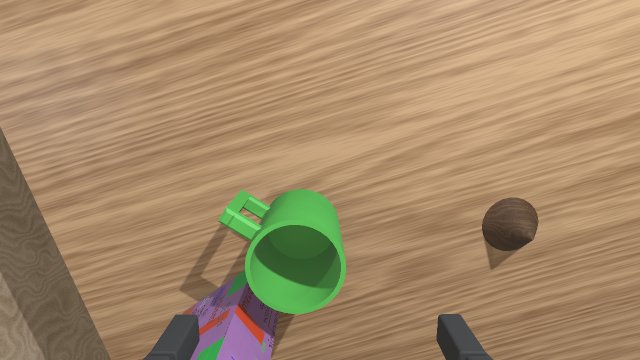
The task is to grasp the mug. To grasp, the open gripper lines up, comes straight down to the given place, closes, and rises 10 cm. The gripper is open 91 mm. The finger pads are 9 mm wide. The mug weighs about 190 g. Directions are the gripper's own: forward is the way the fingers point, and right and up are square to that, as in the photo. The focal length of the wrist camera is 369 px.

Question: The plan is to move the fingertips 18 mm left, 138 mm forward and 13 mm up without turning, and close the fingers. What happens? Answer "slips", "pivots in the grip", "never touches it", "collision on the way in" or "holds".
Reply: collision on the way in
